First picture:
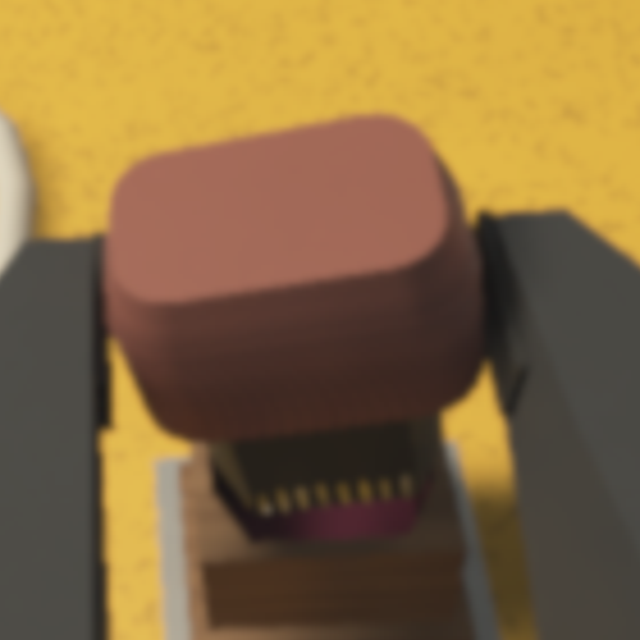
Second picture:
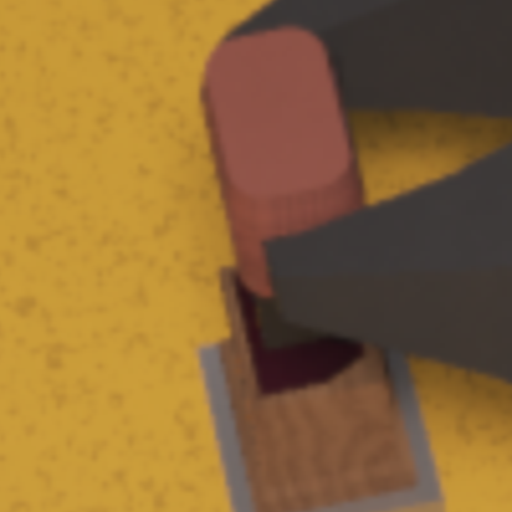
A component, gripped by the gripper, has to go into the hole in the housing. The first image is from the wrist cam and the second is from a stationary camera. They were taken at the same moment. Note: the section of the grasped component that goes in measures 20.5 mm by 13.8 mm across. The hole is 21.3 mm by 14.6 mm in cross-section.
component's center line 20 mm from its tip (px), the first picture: (297, 319)
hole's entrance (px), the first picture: (319, 470)
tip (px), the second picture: (303, 273)
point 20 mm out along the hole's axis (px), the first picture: (321, 361)
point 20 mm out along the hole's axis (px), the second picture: (282, 223)
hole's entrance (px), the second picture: (300, 324)
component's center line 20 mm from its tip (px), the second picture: (288, 184)
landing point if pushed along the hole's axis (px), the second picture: (311, 319)
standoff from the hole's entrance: 9.3 mm

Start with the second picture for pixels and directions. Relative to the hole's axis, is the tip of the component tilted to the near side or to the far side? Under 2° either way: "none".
far side

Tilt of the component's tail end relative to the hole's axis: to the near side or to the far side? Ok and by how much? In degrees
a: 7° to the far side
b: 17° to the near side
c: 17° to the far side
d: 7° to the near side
d
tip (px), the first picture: (326, 438)
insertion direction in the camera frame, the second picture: [0.02, 0.60, 0.80]
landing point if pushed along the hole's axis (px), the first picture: (325, 485)

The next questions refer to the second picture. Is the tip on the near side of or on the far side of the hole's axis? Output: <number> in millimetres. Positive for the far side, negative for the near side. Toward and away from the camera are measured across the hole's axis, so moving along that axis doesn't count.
0.4

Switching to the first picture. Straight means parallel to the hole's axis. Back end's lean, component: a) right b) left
b
